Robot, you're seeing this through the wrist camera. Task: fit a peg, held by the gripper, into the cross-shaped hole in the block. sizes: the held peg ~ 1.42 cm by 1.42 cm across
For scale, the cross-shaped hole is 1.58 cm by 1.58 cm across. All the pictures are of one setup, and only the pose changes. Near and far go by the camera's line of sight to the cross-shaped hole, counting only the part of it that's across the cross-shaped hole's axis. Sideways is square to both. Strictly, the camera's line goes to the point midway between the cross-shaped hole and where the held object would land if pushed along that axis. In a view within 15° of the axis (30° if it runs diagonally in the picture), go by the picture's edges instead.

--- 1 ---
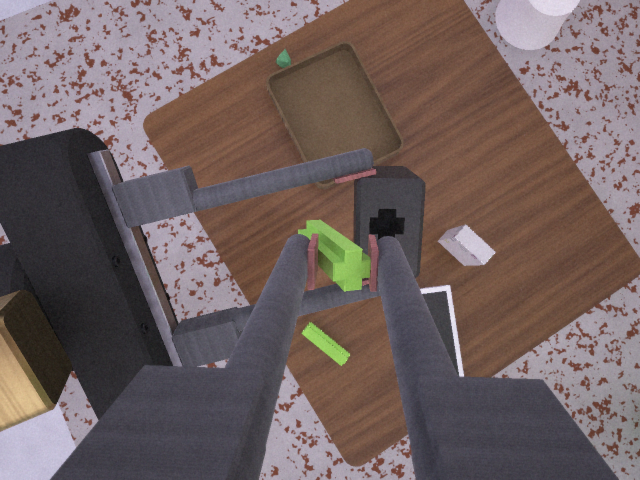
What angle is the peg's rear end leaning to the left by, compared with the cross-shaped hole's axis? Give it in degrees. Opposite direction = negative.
-20
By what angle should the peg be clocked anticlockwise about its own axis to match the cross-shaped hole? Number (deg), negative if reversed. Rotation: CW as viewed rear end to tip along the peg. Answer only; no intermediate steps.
1
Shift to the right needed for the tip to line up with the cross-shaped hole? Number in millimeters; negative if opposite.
33.7
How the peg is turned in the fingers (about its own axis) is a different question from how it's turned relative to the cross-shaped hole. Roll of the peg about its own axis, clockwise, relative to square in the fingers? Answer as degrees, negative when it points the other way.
0
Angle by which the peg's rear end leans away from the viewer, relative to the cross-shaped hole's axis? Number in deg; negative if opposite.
-1
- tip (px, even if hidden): (313, 235)

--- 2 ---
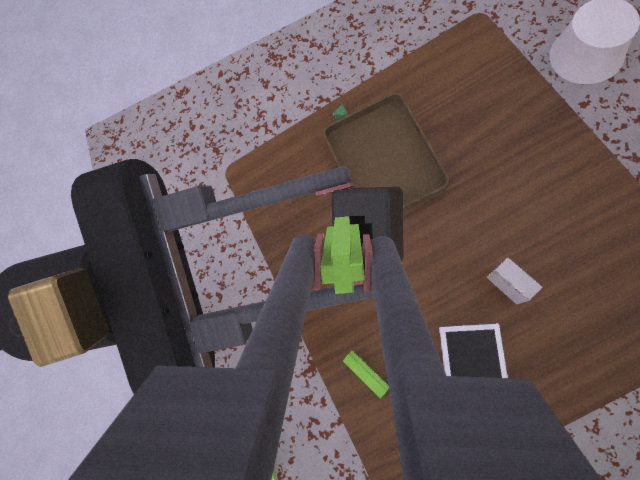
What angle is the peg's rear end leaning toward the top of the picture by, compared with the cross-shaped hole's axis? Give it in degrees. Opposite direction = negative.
-14
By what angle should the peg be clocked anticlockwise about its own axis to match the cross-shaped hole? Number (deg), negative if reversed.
-3
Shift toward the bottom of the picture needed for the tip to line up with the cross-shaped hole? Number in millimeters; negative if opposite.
2.7
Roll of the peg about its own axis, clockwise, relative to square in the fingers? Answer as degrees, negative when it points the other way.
-7
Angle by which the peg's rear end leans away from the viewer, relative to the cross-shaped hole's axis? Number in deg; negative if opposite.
-10
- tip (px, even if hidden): (343, 231)
